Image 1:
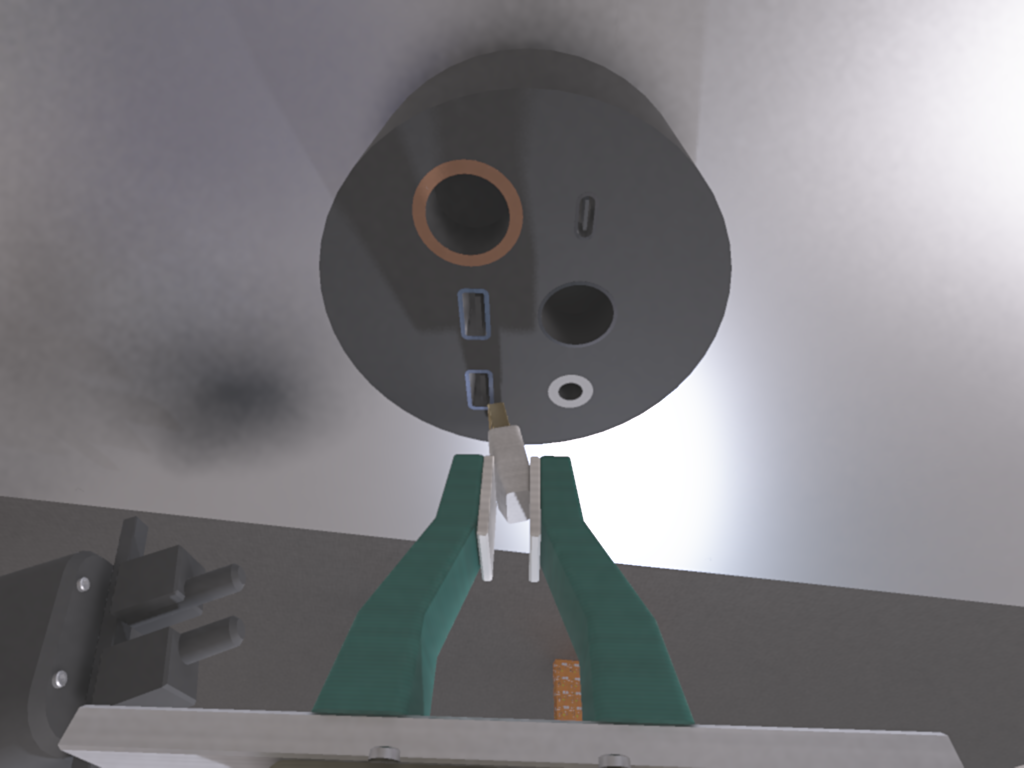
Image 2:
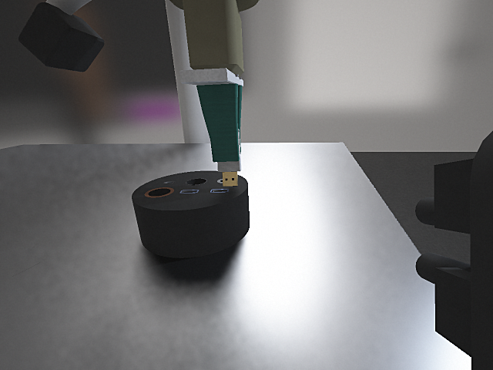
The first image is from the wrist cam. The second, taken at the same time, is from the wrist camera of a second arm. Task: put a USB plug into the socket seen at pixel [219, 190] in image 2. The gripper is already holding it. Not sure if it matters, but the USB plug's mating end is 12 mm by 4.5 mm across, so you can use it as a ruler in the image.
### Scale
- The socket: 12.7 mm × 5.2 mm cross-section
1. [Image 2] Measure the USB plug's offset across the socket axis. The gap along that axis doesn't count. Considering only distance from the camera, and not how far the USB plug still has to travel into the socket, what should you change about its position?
Move it closer to the camera

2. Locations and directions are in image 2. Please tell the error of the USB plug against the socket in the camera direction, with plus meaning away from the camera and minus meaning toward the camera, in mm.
+3.0 mm

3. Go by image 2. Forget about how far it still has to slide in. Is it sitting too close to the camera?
No

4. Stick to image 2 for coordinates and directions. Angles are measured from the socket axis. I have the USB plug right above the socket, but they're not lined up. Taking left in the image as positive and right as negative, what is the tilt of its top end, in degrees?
-2°

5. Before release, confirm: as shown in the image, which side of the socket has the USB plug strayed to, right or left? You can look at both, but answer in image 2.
Right

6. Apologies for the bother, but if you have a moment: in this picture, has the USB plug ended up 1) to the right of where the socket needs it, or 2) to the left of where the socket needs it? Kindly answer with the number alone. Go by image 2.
1

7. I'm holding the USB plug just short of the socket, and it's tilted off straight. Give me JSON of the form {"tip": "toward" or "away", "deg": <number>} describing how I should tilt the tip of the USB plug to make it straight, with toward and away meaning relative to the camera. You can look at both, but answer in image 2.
{"tip": "away", "deg": 13}

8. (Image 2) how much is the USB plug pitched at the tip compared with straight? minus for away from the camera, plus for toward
+13°
